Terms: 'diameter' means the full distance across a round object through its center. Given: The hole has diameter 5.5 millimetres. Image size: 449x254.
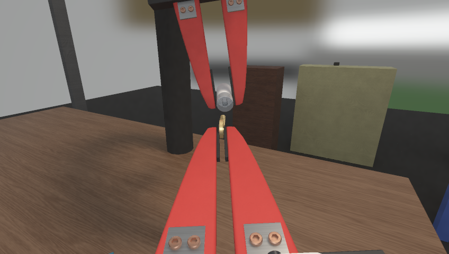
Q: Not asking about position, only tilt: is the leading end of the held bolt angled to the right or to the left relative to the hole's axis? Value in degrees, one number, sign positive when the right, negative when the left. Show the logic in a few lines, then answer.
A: Leading end at x=222, y=117
30 mm back along its center line: x=220, y=133
If it were straight, that would be at x=223, y=133
The difference has a component of 2.8 px to the left
At about 1.25 px/mm, that's 2.8 / 1.25 = 2.2 mm
Its back end leans asin(2.2 / 30) = 4° that way, so its leading end points to the right
Answer: 4

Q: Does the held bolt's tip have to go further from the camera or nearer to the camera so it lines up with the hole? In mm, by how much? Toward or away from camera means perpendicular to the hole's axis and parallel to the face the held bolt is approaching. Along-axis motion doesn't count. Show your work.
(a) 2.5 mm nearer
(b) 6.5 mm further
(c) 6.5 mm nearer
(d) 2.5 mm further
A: Leading end at x=222, y=117, hole at x=224, y=104
Gap along the axis ≈ 23.6 mm
Pushed straight in, it lands at x=222, y=106
Its miss has a component of 2.3 px further from the camera
Scale that way ≈ 0.91 px/mm
Offset = 2.3 / 0.91 = 2.5 mm
Answer: a

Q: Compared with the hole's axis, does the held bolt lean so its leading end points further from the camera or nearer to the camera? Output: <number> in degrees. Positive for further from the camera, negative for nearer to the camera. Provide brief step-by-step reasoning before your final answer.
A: Leading end at x=222, y=117
30 mm back along its center line: x=220, y=133
If it were straight, that would be at x=223, y=133
The difference has a component of 0.0 px nearer to the camera
At about 1.08 px/mm, that's 0.0 / 1.08 = 0.0 mm
Its back end leans asin(0.0 / 30) = 0° that way
Answer: 0
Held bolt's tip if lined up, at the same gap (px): x=225, y=114
